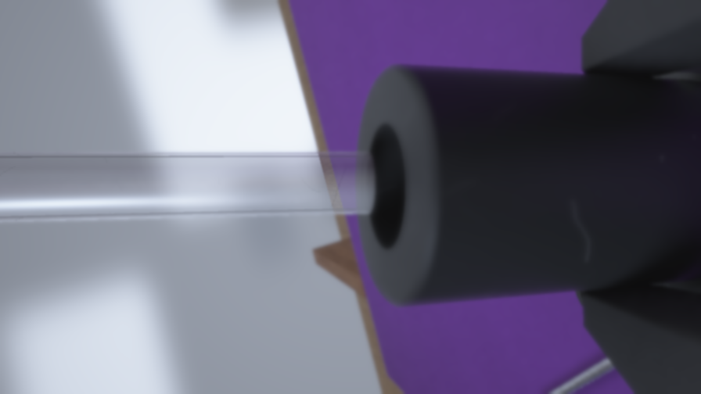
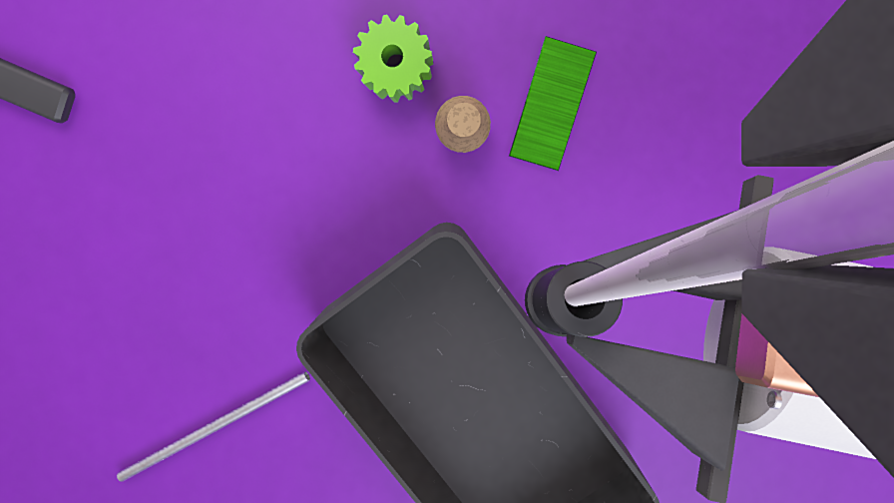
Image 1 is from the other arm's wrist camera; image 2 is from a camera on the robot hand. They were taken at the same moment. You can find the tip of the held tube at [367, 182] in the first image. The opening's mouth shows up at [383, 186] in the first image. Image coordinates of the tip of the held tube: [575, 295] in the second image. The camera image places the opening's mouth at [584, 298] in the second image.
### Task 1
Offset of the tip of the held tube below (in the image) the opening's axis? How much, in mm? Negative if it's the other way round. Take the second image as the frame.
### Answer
-1.0
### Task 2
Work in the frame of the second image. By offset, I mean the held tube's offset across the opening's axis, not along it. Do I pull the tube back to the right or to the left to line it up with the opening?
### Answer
right
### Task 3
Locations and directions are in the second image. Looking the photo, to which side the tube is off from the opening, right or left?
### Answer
Left
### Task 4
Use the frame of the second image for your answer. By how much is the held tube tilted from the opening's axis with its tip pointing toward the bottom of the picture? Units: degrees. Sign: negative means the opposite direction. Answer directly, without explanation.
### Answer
+1.1
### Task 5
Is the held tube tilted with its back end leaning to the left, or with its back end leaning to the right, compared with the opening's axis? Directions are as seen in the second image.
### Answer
left
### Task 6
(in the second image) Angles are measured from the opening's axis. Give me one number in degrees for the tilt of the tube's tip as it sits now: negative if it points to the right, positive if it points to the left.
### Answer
-3.9°
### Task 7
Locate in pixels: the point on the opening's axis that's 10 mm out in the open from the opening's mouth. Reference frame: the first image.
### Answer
[272, 188]
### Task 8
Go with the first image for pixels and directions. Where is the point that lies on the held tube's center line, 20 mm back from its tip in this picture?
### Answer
[149, 185]
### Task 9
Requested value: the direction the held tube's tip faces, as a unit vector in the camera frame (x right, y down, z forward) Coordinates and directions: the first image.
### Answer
[0.99, -0.02, 0.17]
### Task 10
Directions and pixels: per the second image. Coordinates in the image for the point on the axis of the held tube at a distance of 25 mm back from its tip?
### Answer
[590, 290]
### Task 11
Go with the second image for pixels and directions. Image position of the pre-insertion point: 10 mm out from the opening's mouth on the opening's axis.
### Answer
[593, 298]
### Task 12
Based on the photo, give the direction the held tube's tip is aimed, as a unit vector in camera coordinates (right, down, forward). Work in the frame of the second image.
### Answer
[0.09, 0.12, 0.99]
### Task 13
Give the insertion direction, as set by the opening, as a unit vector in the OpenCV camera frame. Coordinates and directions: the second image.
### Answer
[0.02, 0.10, 0.99]
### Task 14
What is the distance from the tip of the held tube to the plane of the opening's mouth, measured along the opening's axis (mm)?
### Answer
0.7
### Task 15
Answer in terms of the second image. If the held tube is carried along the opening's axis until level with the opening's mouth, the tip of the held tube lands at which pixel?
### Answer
[574, 295]
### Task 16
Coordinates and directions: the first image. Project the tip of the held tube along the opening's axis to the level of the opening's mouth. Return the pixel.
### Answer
[374, 182]
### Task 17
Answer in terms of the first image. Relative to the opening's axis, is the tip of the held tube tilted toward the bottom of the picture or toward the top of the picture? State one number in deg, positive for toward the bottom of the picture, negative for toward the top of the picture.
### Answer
+0.3
